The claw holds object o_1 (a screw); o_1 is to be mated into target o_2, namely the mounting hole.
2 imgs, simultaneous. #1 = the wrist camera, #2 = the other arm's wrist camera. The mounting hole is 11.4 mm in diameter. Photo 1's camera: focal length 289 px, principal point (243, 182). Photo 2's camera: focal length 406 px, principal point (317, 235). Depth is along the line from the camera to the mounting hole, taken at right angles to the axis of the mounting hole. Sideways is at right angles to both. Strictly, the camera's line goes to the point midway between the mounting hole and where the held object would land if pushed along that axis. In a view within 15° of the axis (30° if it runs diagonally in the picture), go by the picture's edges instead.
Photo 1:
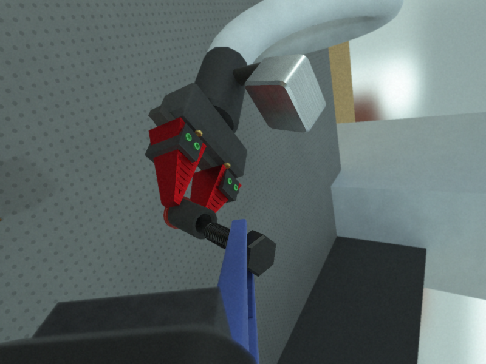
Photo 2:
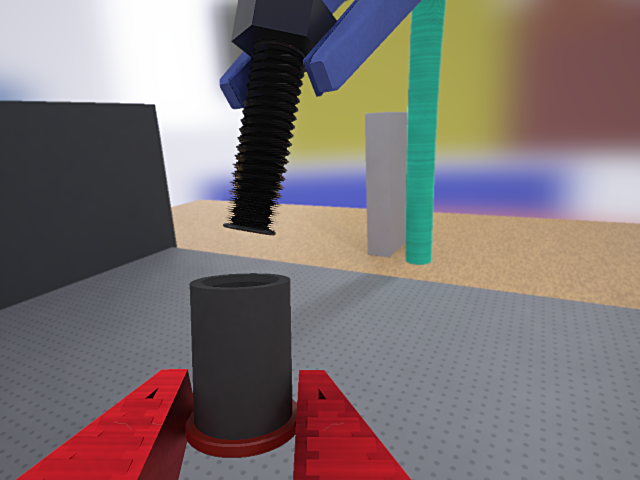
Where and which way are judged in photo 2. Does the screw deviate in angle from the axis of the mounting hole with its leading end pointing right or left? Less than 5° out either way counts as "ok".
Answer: left

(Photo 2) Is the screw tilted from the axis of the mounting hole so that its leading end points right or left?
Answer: left

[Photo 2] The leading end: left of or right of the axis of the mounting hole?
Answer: right

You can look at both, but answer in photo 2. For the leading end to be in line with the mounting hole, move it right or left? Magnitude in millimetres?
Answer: left, 1.7 mm

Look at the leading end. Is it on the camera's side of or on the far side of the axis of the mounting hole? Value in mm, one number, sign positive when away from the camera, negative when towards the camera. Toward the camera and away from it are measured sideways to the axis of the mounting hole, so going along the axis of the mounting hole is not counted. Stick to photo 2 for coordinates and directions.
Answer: +1.9

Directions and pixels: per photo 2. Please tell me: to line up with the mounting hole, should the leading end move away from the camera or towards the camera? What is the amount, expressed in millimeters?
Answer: towards, 1.9 mm
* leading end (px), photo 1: (211, 231)
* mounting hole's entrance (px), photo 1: (205, 224)
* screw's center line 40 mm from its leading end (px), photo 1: (260, 255)
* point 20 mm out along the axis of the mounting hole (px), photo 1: (230, 235)
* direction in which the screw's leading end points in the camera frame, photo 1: [-0.59, -0.12, 0.80]
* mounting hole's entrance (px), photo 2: (240, 280)
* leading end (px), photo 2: (249, 231)
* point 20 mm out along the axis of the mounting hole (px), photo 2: (238, 166)
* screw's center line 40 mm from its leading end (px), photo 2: (287, 12)
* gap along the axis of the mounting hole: 8.6 mm
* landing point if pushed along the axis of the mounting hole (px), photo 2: (250, 278)
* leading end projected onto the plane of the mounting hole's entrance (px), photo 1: (201, 226)

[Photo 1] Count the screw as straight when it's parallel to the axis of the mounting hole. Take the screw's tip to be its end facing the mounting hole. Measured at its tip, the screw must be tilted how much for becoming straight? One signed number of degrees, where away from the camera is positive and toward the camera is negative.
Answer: -11°
